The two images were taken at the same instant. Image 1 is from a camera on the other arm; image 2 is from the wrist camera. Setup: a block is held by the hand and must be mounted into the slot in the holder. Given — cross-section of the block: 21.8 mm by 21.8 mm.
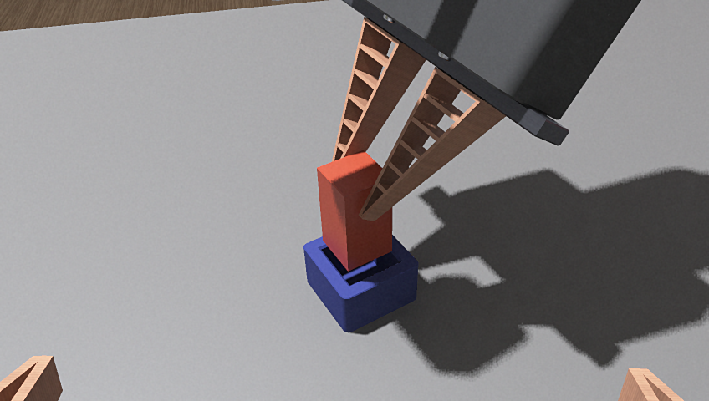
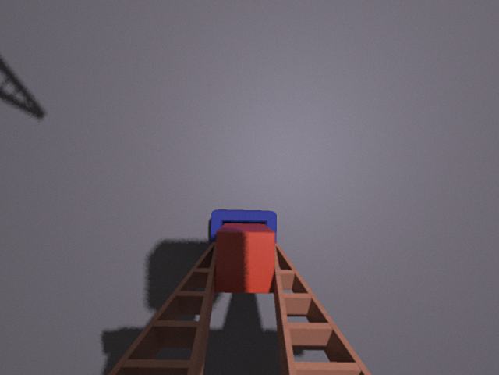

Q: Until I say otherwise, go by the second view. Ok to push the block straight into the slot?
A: Yes. It's lined up and straight, so guide it straight in.
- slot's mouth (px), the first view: (359, 254)
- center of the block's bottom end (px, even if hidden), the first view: (357, 246)
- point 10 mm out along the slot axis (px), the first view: (359, 237)
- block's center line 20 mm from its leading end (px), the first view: (355, 212)
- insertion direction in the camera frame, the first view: [0.03, 0.76, 0.65]
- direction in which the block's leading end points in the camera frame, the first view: [0.03, 0.76, 0.65]
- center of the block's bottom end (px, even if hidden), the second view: (244, 243)
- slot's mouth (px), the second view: (243, 243)
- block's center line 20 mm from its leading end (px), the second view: (244, 250)
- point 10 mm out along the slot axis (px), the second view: (243, 247)
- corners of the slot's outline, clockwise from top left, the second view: (222, 221), (265, 222), (265, 266), (220, 266)
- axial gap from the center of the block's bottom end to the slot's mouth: 5 mm
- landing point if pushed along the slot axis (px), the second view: (244, 242)
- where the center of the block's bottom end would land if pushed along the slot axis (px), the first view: (357, 254)
